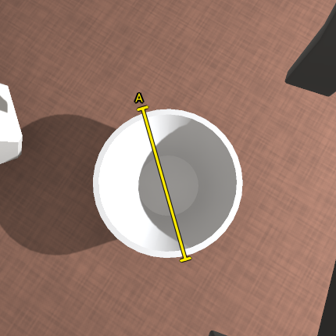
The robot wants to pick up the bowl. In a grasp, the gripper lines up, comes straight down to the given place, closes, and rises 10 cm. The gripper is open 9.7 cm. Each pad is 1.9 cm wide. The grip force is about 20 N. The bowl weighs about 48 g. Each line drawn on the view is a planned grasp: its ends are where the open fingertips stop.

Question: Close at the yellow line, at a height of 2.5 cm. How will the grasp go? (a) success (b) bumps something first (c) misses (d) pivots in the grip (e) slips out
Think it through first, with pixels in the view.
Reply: Open fingertips: (142, 108) and (185, 259)
Way in: clear.
The fingers overlap it by 0.6 cm from their tips.
Width at the pads: 8.8 cm
Once gripped, the pads press on it head-on.
Weight: about 48 g
Center of mass: (168, 183), 0.3 cm horizontally from the middle of where it's gripped
The pads can hold that.
Answer: a
